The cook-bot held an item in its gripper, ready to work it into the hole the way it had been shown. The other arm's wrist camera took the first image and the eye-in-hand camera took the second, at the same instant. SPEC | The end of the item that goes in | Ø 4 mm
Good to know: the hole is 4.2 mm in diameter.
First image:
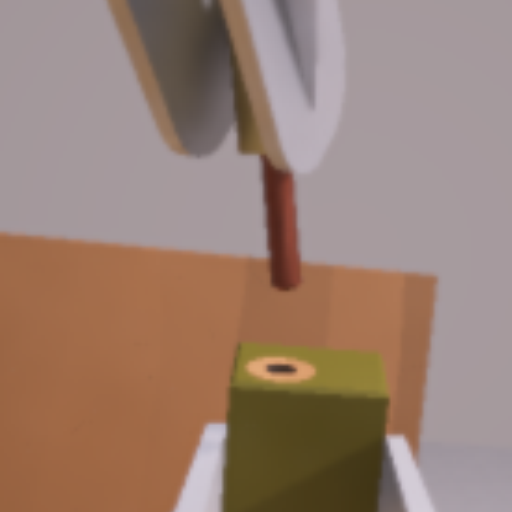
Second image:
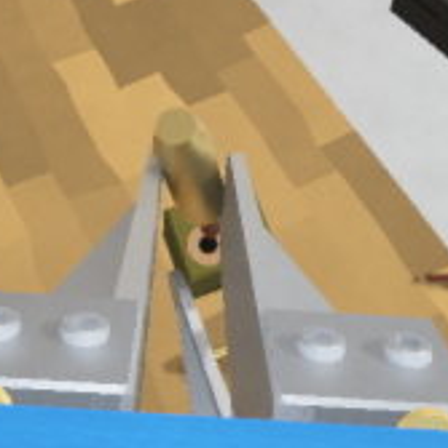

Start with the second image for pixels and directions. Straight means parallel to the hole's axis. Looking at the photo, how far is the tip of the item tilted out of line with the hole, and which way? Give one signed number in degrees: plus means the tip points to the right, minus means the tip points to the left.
9.4°
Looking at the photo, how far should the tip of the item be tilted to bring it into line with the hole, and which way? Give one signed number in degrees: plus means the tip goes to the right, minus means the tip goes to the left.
-9.4°
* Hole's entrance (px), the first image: [280, 369]
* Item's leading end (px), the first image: [286, 288]
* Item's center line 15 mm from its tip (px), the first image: [277, 173]
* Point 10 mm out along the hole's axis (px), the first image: [286, 297]
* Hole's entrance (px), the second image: [208, 244]
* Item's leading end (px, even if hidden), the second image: [211, 229]
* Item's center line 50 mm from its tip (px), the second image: [178, 133]
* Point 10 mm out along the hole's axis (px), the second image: [211, 231]
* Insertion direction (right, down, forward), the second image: [-0.07, 0.50, 0.86]
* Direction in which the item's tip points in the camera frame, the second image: [0.10, 0.51, 0.86]
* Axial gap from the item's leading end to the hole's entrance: 11 mm
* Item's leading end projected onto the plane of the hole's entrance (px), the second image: [207, 244]
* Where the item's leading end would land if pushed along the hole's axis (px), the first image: [280, 369]
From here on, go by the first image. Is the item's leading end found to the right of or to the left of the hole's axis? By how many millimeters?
0 mm
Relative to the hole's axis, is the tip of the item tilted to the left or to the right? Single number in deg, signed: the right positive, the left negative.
+8.8
